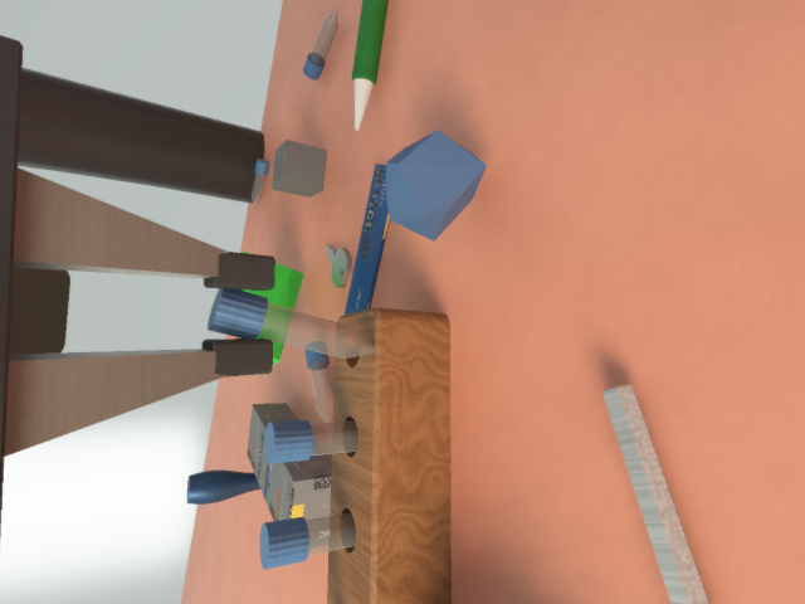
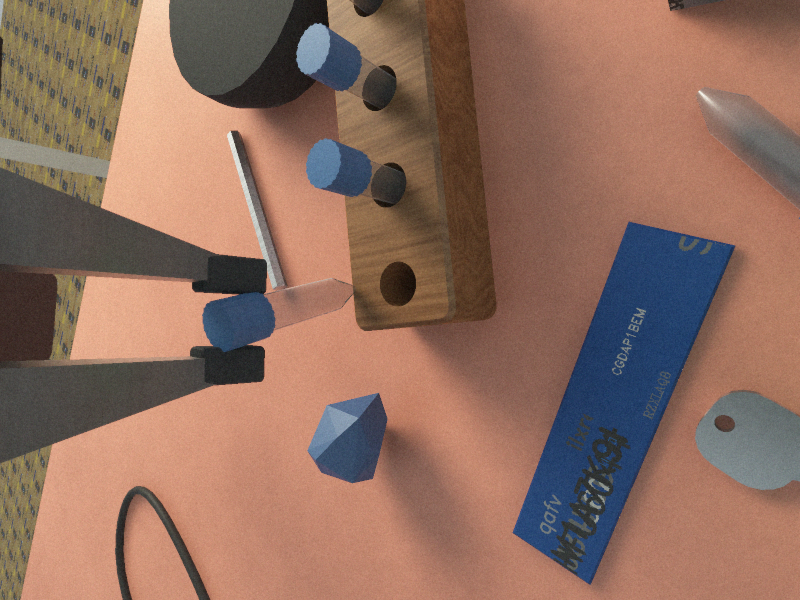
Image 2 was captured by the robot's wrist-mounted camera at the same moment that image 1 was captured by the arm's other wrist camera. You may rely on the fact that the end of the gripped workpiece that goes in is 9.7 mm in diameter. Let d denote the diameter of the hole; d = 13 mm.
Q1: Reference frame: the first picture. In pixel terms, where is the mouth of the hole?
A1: (352, 348)
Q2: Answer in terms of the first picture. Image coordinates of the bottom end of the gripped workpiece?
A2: (373, 349)
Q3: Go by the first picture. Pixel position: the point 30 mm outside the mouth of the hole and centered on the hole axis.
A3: (262, 345)
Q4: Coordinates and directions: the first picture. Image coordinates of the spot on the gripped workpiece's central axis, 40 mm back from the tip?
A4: (241, 314)
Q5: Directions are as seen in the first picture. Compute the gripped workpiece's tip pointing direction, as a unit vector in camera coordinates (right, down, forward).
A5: [0.83, 0.28, 0.48]
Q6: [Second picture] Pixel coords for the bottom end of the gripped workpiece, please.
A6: (352, 288)
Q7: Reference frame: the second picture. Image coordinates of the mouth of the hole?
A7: (397, 284)
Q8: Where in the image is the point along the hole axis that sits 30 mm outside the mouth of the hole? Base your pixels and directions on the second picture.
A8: (321, 280)
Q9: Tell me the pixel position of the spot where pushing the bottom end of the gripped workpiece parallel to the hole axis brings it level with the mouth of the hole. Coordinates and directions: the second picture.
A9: (353, 288)
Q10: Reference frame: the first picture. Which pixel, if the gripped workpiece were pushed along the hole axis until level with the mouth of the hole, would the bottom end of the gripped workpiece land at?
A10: (374, 349)
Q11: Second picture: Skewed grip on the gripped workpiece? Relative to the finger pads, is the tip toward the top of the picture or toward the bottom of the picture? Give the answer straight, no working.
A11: Up
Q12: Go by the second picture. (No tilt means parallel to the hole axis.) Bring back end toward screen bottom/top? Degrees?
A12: Toward screen top, 12°
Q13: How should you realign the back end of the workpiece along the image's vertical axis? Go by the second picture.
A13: Tilt it up
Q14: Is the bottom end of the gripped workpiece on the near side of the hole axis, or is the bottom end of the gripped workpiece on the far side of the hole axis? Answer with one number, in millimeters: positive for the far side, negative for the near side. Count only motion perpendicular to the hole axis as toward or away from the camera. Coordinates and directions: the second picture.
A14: 16.8
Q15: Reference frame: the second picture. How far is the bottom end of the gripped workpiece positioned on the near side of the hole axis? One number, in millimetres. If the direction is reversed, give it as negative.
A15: -16.8
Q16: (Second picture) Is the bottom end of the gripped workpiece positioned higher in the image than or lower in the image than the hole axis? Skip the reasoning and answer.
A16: Lower
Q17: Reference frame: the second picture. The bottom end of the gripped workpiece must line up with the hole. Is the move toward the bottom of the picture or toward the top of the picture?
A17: Up
